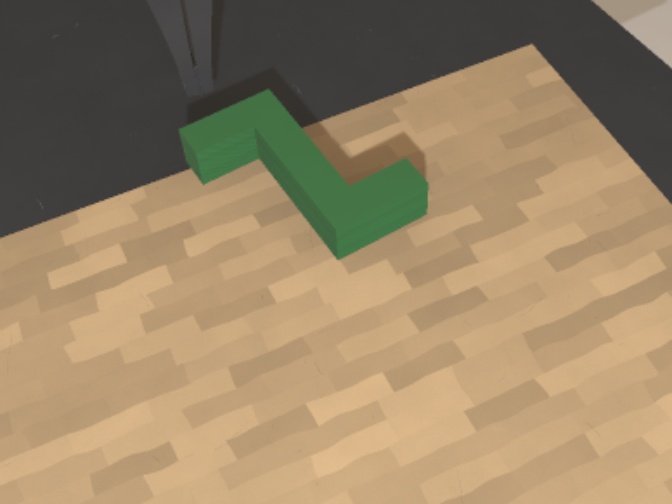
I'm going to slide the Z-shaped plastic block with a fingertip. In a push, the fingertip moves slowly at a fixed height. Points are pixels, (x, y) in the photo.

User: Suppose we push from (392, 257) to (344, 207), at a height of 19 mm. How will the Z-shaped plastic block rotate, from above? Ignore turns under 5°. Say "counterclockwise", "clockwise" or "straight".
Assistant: straight
